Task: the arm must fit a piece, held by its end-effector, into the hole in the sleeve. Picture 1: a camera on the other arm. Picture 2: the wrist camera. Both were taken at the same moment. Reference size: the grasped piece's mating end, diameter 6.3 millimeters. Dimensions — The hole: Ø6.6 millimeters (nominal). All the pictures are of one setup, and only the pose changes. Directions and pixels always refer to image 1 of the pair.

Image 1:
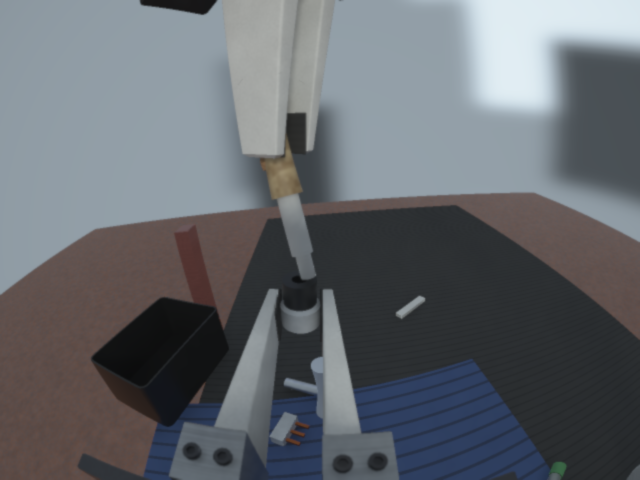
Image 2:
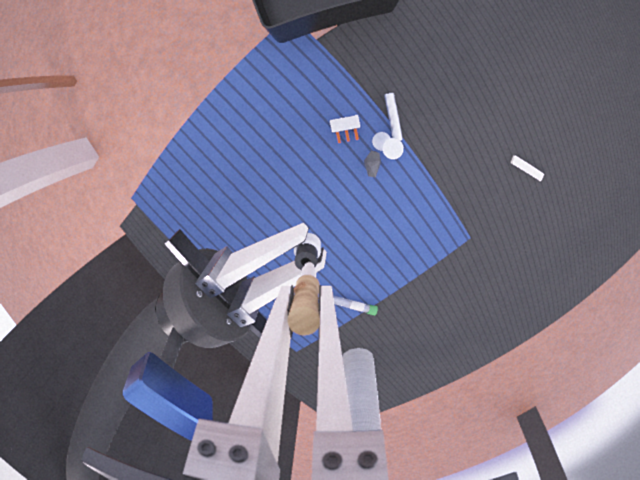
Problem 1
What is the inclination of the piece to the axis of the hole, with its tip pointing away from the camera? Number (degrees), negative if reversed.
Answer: -13
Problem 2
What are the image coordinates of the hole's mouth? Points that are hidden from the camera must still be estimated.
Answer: [299, 279]
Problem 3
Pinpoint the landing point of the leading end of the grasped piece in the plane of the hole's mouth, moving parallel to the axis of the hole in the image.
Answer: [308, 279]

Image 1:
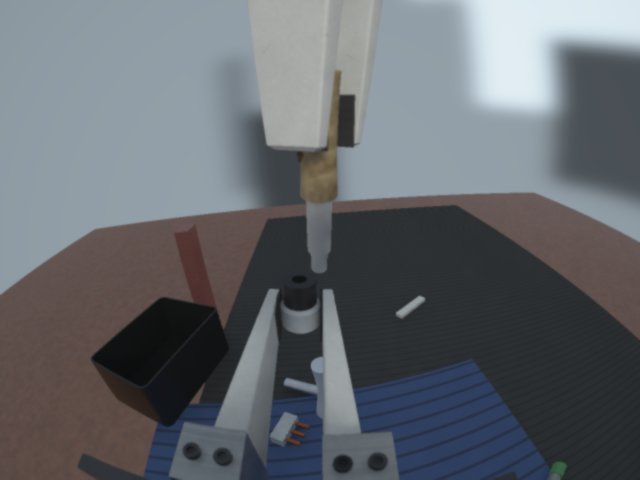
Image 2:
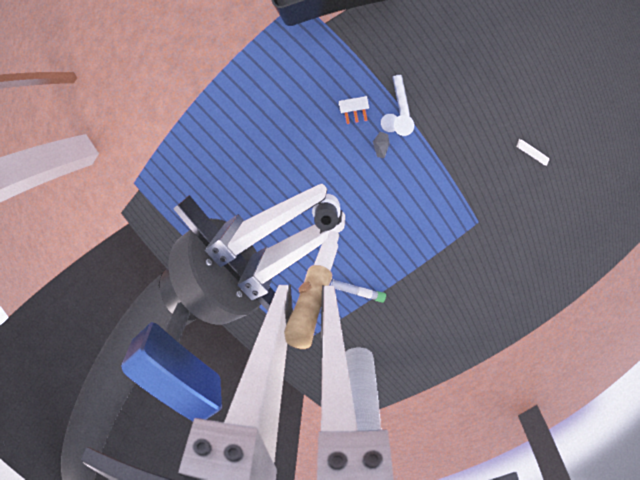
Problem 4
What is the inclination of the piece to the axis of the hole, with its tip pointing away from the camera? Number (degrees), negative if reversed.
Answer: 15
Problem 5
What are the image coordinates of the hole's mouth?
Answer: [299, 279]
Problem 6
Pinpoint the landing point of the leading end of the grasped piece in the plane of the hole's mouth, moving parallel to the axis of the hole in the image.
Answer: [319, 279]

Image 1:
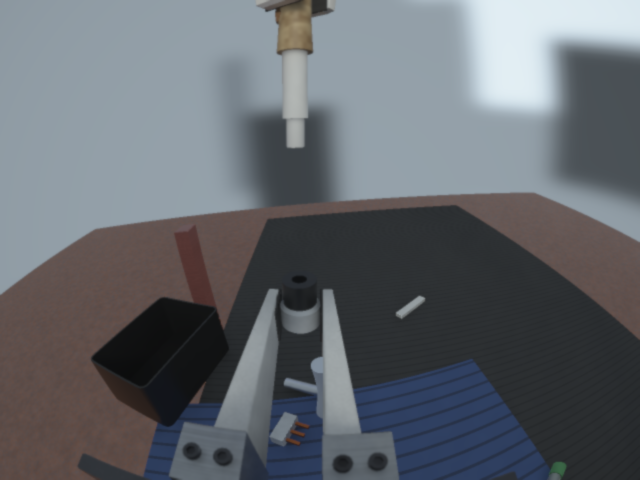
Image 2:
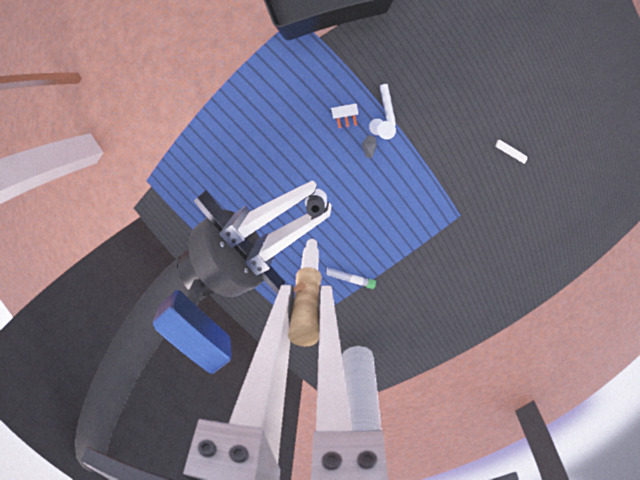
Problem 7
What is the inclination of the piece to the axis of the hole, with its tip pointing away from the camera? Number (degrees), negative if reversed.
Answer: 0
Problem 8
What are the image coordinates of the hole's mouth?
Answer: [299, 279]
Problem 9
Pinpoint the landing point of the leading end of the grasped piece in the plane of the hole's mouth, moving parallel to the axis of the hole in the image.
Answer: [299, 279]

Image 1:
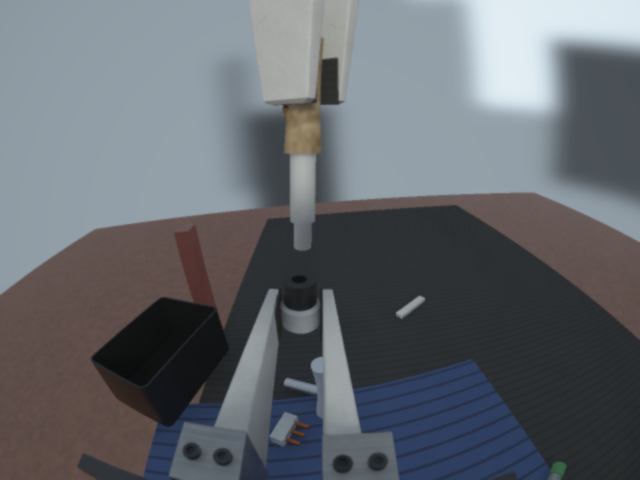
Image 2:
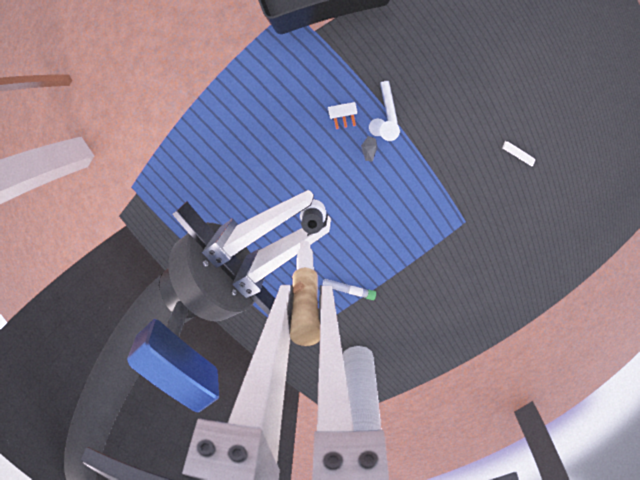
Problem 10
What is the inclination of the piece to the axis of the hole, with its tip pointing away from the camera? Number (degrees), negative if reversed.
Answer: -3
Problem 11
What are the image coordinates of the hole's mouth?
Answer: [299, 279]
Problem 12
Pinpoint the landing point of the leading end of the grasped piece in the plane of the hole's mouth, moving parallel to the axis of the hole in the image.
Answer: [303, 287]

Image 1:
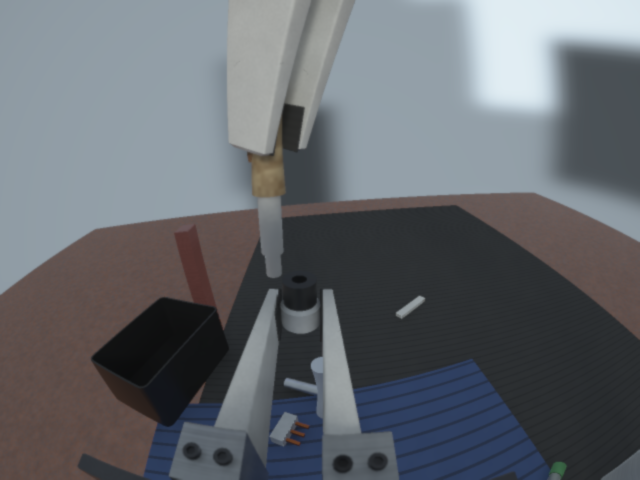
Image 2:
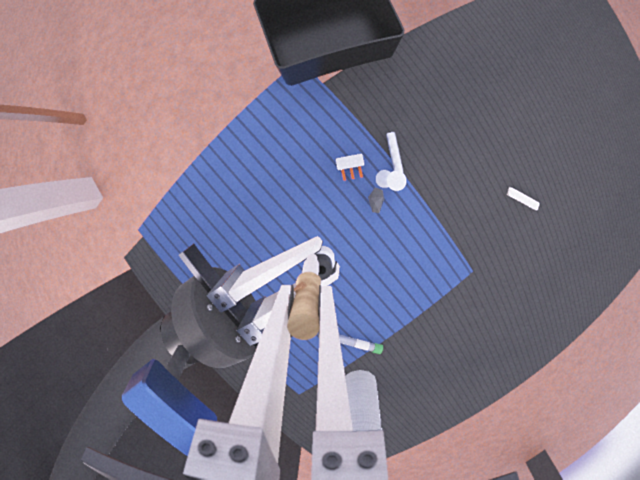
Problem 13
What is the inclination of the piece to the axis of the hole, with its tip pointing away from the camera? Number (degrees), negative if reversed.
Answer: 0
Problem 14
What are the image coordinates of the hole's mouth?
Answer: [299, 279]
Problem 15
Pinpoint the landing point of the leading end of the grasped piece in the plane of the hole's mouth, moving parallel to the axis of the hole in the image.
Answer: [274, 278]
